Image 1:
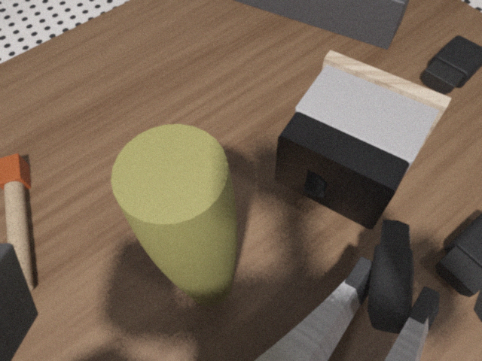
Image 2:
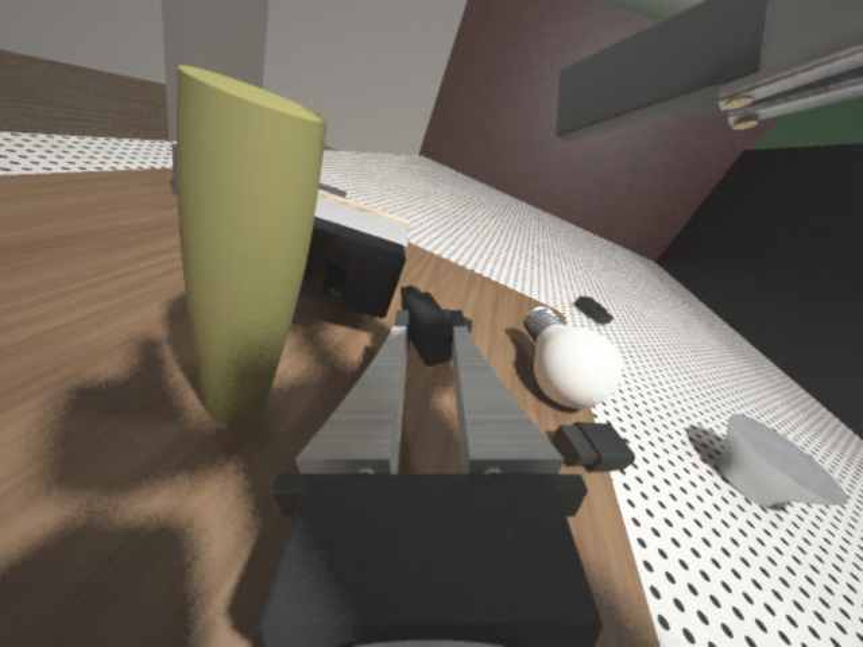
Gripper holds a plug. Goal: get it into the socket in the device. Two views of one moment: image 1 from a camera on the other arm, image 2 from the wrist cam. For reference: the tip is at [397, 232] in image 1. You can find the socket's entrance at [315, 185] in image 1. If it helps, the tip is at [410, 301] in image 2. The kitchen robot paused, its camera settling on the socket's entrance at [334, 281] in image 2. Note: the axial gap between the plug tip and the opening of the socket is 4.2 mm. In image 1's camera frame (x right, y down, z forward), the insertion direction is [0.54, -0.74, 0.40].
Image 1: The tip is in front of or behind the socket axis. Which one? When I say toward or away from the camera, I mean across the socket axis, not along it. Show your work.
Image 1: tip at [397, 232], socket at [315, 185]
Image 2: tip at [410, 301], socket at [334, 281]
Let g be the gap along the axis, d the offset away from image 1's camera, and s the offset to the right in image 1
s ≈ 43.7 mm
In image 1 it looks -1.0 mm out along the axis: 0.87 g + 0.48 d - 0.06 s = -1.0
In image 2 it looks -3.7 mm out along the axis: 0.48 g + 0.88 d - 0.04 s = -3.7
Solving: g = 4.4 mm, d = -4.6 mm
Answer: in front

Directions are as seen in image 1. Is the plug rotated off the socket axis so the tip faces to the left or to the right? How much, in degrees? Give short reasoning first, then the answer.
Tip at [397, 232]
30 mm back along its center line: [391, 293]
If it were straight, that would be at [370, 287]
The difference has a component of 20.8 px to the right
At about 2.52 px/mm, that's 20.8 / 2.52 = 8.3 mm
Its tail end leans asin(8.3 / 30) = 16° that way, so its tip points to the left
Answer: 16° left

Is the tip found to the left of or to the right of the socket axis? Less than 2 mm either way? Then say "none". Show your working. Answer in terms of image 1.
Tip at [397, 232], socket at [315, 185]
Gap along the axis ≈ 4.2 mm
Pushed straight in, it lands at [400, 224]
Its miss has a component of 93.6 px to the right
Scale that way ≈ 2.14 px/mm
Offset = 93.6 / 2.14 = 43.7 mm
Answer: right

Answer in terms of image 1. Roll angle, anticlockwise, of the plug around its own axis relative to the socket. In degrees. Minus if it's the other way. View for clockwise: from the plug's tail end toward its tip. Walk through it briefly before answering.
Across its tip, its midline runs from [384, 231] to [410, 233]
Matched to the socket, that would run from [385, 229] to [409, 235]
So it's rolled about 21° anticlockwise
Answer: 21

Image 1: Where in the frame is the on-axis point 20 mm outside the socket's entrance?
[296, 216]

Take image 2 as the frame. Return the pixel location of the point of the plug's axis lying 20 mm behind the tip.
[422, 319]

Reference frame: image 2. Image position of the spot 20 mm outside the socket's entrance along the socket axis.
[328, 299]

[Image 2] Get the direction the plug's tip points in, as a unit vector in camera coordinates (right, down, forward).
[-0.37, -0.56, 0.74]

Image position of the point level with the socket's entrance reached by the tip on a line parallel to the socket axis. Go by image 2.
[409, 297]

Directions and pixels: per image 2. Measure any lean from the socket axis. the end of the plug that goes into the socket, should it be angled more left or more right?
right

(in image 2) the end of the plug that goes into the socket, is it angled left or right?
left
